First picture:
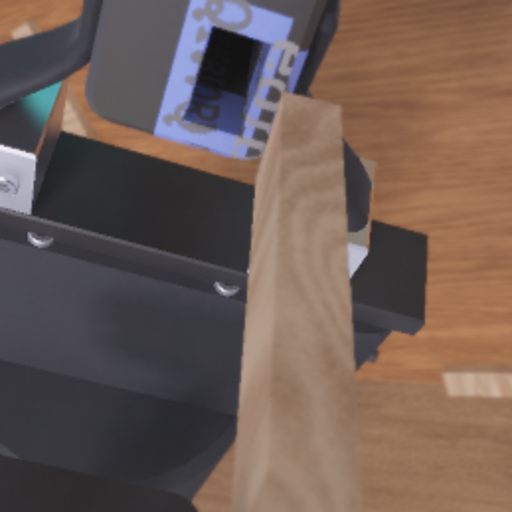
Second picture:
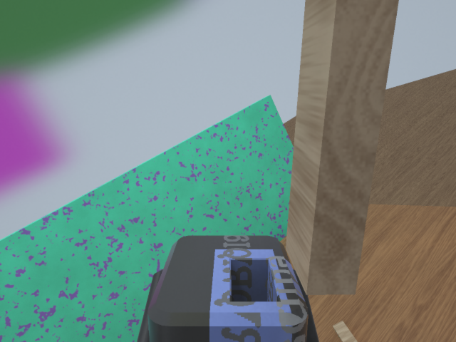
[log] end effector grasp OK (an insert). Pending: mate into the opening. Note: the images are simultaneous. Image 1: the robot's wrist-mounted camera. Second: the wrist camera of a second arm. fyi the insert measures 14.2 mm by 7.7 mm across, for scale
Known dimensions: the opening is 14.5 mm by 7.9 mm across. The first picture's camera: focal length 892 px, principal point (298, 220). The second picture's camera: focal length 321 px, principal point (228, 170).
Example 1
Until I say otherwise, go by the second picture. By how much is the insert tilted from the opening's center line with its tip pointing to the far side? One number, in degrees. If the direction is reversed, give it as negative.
2
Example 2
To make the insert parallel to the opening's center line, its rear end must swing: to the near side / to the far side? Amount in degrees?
Far side, 2°
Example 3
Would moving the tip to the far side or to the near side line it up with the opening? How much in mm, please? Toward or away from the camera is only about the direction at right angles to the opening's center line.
Far side, 1 mm
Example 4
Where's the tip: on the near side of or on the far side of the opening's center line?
Near side
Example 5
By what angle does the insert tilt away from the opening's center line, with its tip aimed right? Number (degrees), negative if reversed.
-2
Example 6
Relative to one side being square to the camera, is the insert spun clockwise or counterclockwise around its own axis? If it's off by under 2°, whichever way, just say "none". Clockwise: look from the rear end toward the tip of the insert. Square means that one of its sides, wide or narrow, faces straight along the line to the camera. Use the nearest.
Counterclockwise
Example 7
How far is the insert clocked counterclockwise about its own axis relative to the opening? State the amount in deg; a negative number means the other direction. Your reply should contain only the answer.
3
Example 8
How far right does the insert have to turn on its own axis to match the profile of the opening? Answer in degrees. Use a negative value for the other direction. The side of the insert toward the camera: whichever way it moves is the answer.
-3
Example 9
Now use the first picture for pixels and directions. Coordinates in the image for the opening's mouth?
(226, 84)
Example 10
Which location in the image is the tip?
(296, 143)
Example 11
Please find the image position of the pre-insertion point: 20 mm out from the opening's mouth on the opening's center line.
(212, 167)
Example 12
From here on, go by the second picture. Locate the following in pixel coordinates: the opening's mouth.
(252, 277)
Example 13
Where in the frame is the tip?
(316, 268)
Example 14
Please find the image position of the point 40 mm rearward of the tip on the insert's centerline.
(343, 20)
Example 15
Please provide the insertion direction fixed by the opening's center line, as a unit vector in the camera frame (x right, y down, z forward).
[0.00, 0.98, 0.22]
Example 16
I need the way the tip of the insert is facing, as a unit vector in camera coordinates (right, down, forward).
[-0.02, 0.96, 0.26]
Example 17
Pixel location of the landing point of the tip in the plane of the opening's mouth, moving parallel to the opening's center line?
(315, 287)
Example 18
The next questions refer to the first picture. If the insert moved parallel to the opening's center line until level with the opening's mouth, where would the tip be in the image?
(297, 129)
